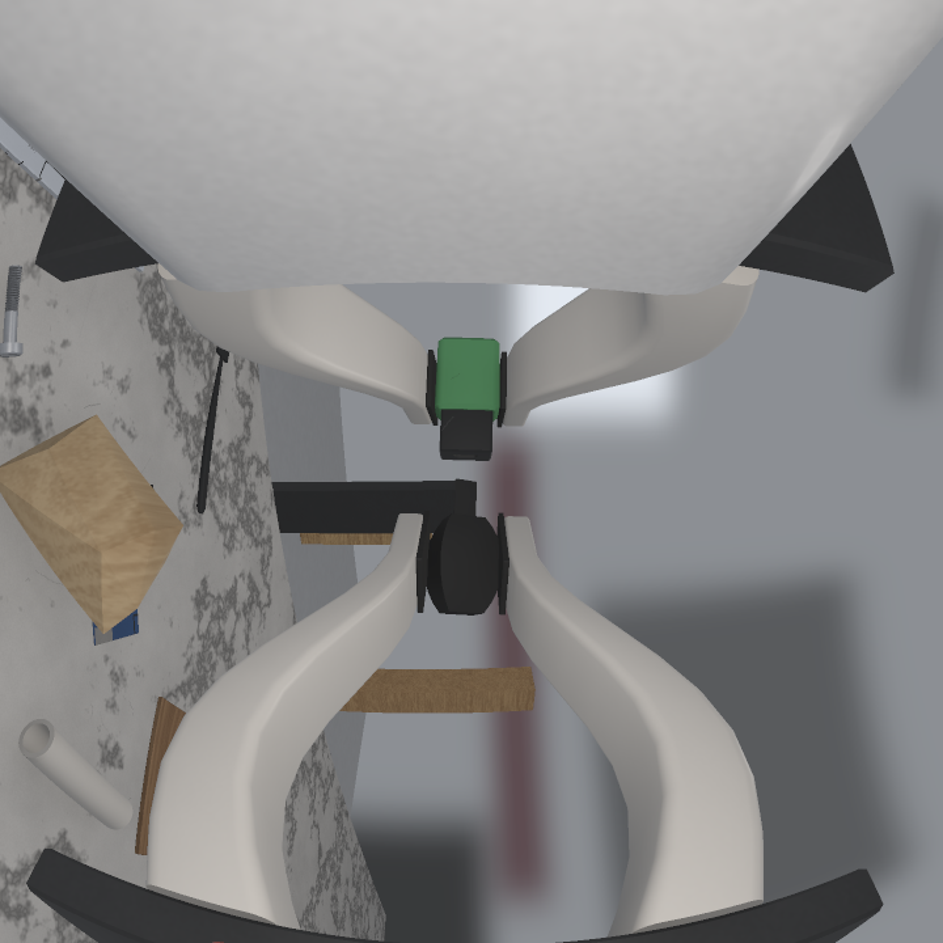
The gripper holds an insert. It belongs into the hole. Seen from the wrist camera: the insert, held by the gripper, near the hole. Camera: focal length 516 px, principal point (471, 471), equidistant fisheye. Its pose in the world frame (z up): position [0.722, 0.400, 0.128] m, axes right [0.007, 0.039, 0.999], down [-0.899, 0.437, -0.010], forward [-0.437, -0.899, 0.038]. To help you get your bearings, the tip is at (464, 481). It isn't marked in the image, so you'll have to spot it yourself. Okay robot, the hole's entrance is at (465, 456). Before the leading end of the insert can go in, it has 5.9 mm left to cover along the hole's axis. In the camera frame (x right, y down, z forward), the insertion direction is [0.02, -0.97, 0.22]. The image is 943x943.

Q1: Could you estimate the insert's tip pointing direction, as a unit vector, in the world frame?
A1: [0.69, -0.73, 0.04]
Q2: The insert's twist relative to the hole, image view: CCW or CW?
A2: CW
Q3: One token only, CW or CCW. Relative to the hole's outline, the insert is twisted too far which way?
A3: CW
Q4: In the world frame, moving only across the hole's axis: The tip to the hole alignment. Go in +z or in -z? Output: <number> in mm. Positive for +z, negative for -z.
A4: 0
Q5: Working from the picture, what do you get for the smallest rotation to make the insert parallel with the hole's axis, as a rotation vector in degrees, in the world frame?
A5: [0, 0, 8]
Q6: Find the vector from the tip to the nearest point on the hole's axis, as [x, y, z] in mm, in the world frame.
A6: [0.0, 0.0, 0.0]
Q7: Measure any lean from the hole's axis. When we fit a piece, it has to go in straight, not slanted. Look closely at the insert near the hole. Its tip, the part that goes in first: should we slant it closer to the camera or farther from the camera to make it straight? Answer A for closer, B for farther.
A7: A
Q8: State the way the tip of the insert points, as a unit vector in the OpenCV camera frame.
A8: [0.02, -0.93, 0.36]
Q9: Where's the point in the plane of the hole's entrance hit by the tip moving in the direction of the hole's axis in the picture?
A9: (465, 456)
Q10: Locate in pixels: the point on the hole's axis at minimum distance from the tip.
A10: (465, 481)
